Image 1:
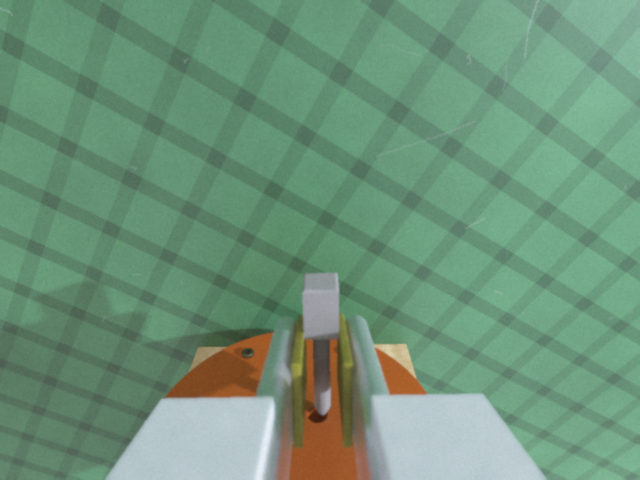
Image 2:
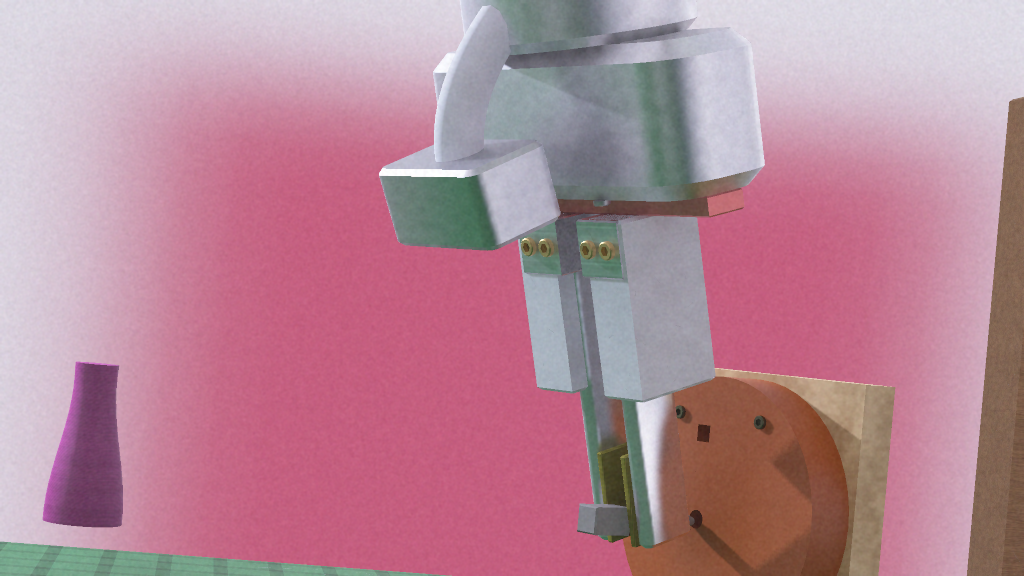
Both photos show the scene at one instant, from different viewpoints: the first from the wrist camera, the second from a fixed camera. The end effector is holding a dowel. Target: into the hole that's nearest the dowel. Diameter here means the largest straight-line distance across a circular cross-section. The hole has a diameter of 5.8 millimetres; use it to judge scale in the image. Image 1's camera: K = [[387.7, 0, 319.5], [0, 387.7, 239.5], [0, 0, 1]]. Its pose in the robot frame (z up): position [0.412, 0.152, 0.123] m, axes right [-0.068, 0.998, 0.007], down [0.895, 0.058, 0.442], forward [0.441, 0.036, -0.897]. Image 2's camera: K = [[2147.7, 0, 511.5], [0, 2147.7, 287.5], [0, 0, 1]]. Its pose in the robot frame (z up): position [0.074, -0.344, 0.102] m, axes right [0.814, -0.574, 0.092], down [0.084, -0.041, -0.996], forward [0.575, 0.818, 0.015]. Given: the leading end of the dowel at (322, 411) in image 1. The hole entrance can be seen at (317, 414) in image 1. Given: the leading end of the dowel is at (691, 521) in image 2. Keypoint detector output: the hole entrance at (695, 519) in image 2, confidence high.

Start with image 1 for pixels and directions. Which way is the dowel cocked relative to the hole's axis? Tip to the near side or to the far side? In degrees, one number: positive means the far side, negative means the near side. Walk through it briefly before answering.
If it were straight, the dowel would be seen about 40° from end-on
It's seen about 40° from end-on
Its rear end leans 40 - 40 = 0°
Answer: 0

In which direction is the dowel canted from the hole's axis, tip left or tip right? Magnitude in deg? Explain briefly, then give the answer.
Tip at (322, 411)
30 mm back along its center line: (321, 327)
If it were straight, that would be at (321, 327)
The difference has a component of 0.0 px right
At about 4.01 px/mm, that's 0.0 / 4.01 = 0.0 mm
Its rear end leans asin(0.0 / 30) = 0° that way
Answer: 0°

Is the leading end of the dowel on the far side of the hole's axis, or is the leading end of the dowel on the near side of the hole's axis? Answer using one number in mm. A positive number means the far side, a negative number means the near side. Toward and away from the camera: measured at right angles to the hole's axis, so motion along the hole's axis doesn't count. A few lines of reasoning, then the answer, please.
Image 1: tip at (322, 411), hole at (317, 414)
Image 2: tip at (691, 521), hole at (695, 519)
Let g be the gap along the axis, d the offset away from image 1's camera, and s the offset to the right in image 1
s ≈ 1.4 mm
In image 1 it looks 0.7 mm out along the axis: 0.64 g + 0.77 d - 0.01 s = 0.7
In image 2 it looks 0.6 mm across the axis (down is positive): 0.99 d - 0.11 s = 0.6
Solving: g = 0.2 mm, d = 0.8 mm
Answer: 0.8

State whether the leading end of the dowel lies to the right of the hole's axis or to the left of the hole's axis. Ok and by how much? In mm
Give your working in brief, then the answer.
Tip at (322, 411), hole at (317, 414)
Gap along the axis ≈ 0.1 mm
Pushed straight in, it lands at (322, 412)
Its miss has a component of 5.0 px right
Scale that way ≈ 3.53 px/mm
Offset = 5.0 / 3.53 = 1.4 mm
Answer: 1.4 mm right
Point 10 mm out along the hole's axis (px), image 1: (317, 388)
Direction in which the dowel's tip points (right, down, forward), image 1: [0.01, 0.90, 0.44]
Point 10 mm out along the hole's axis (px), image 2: (672, 518)
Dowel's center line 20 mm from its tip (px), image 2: (644, 520)
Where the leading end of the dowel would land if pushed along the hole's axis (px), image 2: (692, 521)

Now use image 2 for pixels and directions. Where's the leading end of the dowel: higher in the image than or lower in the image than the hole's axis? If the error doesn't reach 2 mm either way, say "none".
none

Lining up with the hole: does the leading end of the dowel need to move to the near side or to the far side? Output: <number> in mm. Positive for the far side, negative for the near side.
-1.5
